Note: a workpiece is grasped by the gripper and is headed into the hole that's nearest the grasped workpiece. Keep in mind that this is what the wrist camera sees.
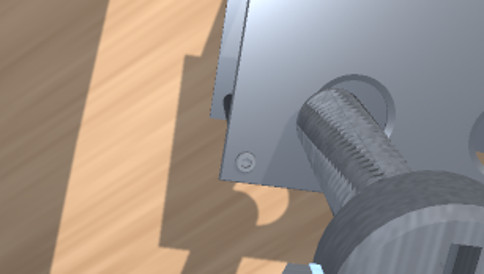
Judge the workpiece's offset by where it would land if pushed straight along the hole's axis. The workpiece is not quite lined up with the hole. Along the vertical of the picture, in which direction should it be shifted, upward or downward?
Downward
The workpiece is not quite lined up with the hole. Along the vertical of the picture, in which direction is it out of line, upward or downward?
Upward
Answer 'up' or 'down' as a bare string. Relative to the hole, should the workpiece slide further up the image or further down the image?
down
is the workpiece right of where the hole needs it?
no
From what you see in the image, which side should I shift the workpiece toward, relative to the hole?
The right
